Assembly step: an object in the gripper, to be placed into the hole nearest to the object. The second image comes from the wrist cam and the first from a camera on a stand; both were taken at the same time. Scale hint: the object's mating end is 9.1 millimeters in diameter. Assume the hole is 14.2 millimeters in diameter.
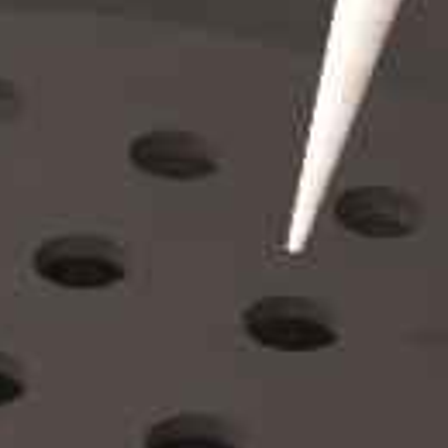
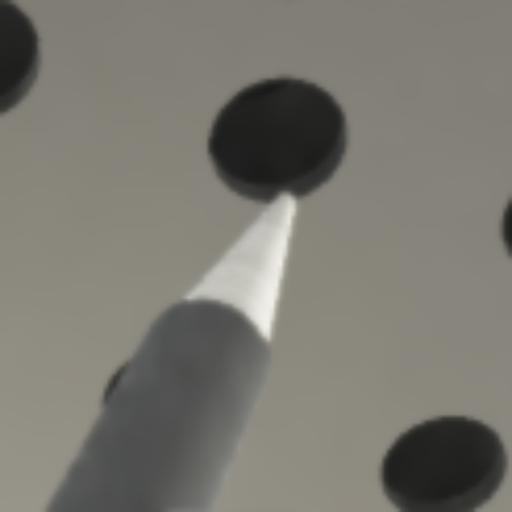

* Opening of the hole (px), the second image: (278, 141)
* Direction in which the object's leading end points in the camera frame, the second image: [0.22, -0.41, 0.89]
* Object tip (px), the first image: (294, 249)
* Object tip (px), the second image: (285, 202)
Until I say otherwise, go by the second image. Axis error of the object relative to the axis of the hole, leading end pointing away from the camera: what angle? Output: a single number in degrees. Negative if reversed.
16
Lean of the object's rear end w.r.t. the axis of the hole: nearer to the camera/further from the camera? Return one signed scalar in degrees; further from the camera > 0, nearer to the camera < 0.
-16
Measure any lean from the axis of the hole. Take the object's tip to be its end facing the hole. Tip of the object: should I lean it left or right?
Left.
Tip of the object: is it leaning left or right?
Right.
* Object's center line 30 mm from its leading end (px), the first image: (354, 46)
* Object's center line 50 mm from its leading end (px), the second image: (191, 390)
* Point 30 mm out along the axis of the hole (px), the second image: (325, 295)
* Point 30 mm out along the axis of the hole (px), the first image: (306, 141)
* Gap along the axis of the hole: 11.6 mm
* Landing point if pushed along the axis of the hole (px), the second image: (268, 146)
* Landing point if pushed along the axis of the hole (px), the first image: (289, 318)
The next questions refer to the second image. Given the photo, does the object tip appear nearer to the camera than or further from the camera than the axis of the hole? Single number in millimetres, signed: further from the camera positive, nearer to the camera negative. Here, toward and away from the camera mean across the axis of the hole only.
0.2
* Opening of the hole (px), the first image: (292, 323)
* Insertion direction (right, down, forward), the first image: [-0.05, 0.83, 0.55]
